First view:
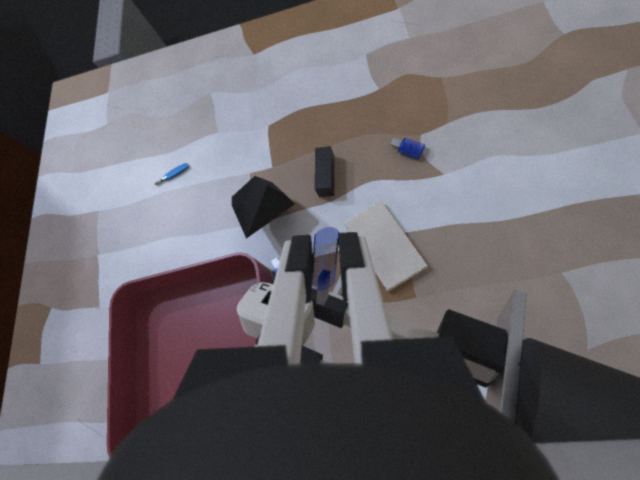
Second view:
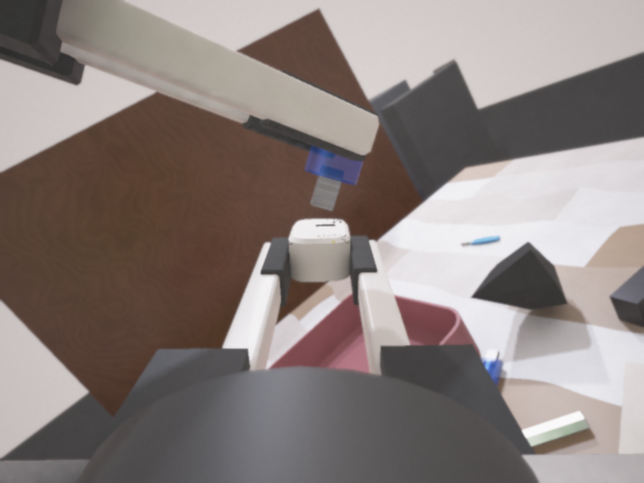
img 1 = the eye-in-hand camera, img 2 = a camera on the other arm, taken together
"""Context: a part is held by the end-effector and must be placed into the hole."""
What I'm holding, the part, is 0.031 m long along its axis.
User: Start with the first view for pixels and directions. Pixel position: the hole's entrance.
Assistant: x=268, y=297

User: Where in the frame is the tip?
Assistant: x=322, y=300

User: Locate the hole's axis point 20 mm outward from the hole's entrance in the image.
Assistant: x=261, y=269

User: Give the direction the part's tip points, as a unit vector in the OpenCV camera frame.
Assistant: [-0.06, 0.90, 0.42]

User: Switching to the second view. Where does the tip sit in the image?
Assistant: x=321, y=207

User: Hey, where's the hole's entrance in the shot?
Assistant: x=325, y=225

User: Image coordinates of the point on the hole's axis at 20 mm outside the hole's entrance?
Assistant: x=324, y=176

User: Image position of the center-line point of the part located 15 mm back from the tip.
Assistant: x=334, y=162

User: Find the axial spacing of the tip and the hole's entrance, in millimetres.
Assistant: 13.1 mm

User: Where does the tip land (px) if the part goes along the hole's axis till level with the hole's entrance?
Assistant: x=322, y=246

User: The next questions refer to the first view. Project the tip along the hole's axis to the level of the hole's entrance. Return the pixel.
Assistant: x=324, y=318

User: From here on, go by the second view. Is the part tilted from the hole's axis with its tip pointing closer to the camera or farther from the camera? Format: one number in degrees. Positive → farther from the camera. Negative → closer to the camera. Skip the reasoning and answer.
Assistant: 0

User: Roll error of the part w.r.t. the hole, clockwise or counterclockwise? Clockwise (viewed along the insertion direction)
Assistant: Counterclockwise

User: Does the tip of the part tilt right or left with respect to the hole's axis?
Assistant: Left

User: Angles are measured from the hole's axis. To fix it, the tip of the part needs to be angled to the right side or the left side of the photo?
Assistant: It needs to be angled to the right side.

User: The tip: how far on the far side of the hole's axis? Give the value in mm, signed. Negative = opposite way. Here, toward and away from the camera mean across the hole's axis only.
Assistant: -30.0

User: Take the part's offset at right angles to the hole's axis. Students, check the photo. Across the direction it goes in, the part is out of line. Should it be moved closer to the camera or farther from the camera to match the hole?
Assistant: Farther

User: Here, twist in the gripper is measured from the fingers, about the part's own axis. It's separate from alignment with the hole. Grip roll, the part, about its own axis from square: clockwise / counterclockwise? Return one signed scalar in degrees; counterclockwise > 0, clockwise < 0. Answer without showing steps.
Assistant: -17

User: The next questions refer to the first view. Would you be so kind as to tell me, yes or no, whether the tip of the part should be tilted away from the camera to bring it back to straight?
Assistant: Yes

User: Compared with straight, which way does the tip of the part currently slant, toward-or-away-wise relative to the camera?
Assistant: Toward the camera
